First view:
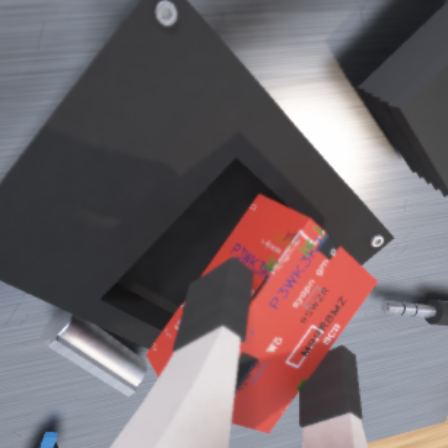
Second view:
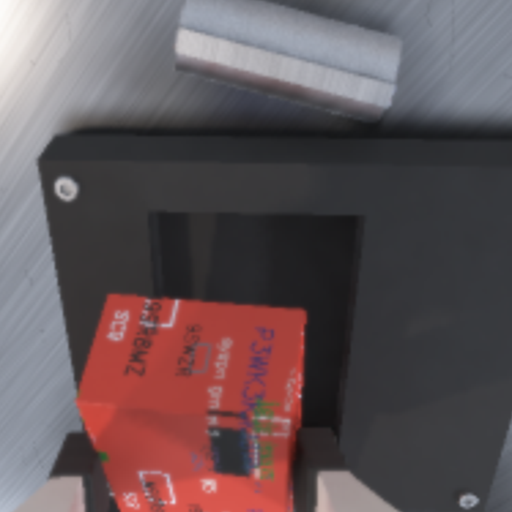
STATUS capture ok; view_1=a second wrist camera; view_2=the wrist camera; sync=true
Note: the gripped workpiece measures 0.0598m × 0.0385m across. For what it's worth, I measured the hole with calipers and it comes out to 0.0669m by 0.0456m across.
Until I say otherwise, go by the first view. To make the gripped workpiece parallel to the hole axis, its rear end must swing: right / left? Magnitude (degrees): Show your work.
Leading end at [243, 299]
20 mm back along its center line: [276, 328]
If it were straight, that would be at [256, 341]
The difference has a component of 22.1 px right
At about 3.36 px/mm, that's 22.1 / 3.36 = 6.6 mm
Its rear end leans asin(6.6 / 20) = 19° that way, so its leading end points left
Answer: 19° left

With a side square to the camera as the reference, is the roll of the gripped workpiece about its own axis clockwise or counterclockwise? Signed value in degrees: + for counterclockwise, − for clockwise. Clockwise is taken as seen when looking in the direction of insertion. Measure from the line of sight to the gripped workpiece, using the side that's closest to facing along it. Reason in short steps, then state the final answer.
Across its leading end, its midline runs from [192, 371] to [295, 225]
Square to the camera, that would run from [182, 366] to [303, 233]
So it's rolled about 9° counterclockwise
Answer: 9

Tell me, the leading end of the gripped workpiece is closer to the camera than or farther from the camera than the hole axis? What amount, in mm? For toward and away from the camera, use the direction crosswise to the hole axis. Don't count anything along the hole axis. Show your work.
The first view: leading end at [243, 299], hole at [215, 269]
The second view: leading end at [216, 390], hole at [253, 348]
Let g be the gap along the axis, d the offset away from the first view's camera, and s the offset to the right in the first view
s ≈ 6.6 mm
In the first view it looks 11.9 mm out along the axis: 0.59 g + 0.81 d - 0.03 s = 11.9
In the second view it looks 9.8 mm out along the axis: 0.54 g - 0.44 d + 0.71 s = 9.8
Solving: g = 13.6 mm, d = 5.0 mm
Answer: 5.0 mm farther

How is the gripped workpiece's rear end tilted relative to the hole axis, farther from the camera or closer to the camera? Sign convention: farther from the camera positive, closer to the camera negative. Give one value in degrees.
-6

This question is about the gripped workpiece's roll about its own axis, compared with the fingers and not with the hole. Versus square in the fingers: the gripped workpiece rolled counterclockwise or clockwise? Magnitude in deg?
5° counterclockwise
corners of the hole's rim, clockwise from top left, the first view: [236, 157], [324, 240], [200, 350], [99, 299]
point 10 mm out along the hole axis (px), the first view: [219, 286]
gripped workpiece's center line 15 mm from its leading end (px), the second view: [205, 446]
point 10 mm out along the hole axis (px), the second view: [252, 372]
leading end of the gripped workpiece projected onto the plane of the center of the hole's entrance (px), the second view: [220, 356]
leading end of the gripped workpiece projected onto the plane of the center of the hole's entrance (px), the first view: [236, 275]

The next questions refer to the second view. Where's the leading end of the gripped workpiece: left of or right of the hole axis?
left
